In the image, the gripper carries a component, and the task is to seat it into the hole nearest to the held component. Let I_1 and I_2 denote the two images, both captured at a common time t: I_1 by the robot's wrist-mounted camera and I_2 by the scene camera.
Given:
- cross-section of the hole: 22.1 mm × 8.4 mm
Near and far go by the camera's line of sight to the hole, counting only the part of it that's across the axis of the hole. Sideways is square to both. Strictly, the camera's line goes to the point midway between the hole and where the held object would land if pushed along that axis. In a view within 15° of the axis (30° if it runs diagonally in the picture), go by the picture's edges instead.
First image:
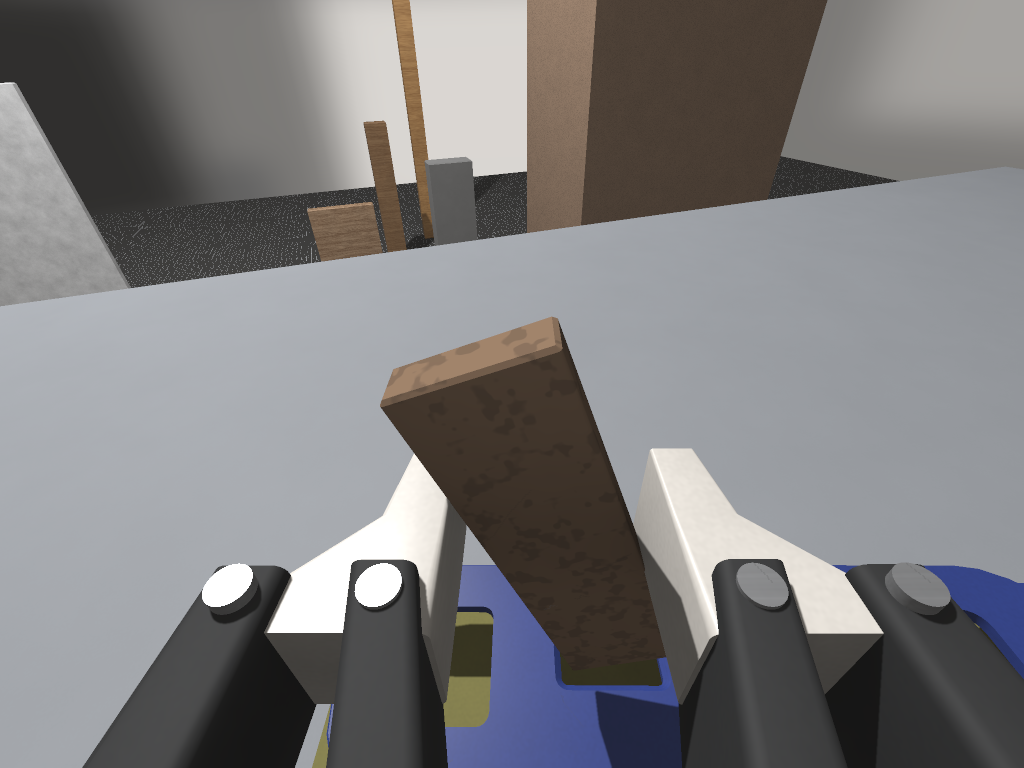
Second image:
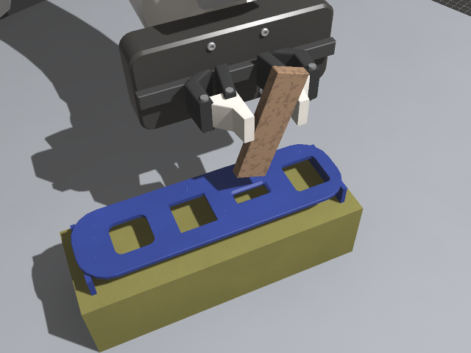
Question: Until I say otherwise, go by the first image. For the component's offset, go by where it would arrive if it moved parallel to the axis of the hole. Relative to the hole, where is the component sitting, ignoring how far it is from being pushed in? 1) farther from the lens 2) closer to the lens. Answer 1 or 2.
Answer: 2
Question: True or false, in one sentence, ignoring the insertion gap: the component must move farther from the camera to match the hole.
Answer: True, it must move farther from the camera.
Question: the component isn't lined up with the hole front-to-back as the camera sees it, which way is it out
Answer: forward, toward the camera
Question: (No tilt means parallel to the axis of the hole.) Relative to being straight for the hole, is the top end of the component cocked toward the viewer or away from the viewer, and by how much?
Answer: Toward the viewer, 9°
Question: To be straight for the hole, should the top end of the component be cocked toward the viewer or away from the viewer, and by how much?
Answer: Away from the viewer, 9°
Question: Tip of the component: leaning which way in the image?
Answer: Right
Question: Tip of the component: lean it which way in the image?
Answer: Left
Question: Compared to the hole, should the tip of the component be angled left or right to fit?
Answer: Left.
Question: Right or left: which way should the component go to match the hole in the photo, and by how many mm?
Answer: Left, 1 mm
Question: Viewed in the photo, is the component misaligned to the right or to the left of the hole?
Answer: Right
